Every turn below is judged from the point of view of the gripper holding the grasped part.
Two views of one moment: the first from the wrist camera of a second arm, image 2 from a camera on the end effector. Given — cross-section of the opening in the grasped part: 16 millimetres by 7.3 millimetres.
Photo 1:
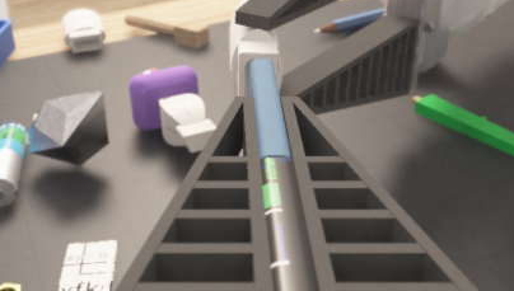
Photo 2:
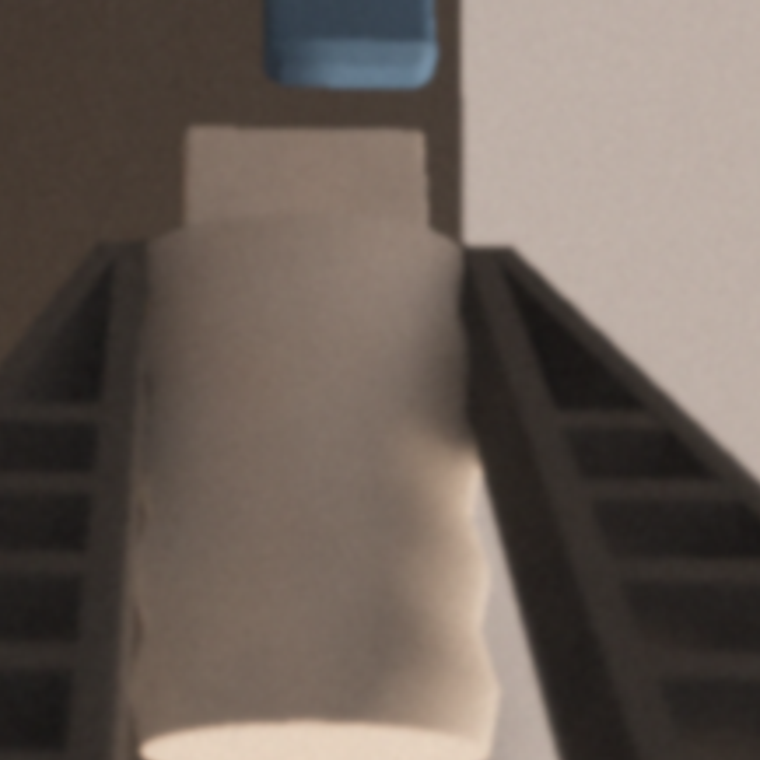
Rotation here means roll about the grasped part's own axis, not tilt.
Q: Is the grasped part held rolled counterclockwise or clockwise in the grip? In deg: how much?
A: 0°
